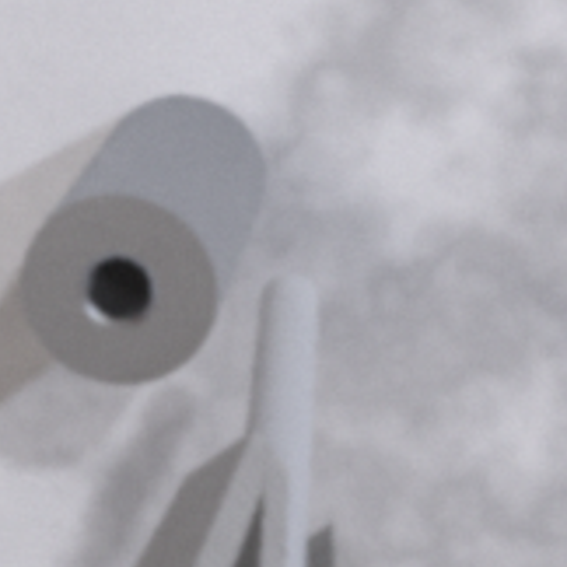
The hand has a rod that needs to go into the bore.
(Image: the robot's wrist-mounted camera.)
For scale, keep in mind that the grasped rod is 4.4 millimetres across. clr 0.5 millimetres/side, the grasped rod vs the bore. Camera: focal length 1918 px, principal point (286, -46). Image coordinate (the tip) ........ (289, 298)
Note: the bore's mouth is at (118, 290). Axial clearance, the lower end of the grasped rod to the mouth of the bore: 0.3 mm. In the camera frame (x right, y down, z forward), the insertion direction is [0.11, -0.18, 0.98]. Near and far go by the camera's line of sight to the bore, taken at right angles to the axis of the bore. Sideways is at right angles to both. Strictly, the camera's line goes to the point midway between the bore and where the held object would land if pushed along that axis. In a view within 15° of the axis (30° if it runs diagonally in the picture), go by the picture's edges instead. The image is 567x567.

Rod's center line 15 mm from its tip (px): (282, 387)
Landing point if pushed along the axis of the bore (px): (289, 296)
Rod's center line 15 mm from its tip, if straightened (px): (265, 375)
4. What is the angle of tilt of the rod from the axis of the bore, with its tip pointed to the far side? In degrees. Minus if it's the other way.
-1
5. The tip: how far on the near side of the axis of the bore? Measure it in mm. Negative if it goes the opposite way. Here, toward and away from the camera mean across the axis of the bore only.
5.4
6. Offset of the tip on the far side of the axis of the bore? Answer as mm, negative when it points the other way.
-5.4
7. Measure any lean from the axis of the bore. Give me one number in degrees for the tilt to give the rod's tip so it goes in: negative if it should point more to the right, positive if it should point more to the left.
-5°
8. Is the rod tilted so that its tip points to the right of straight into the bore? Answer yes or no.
no
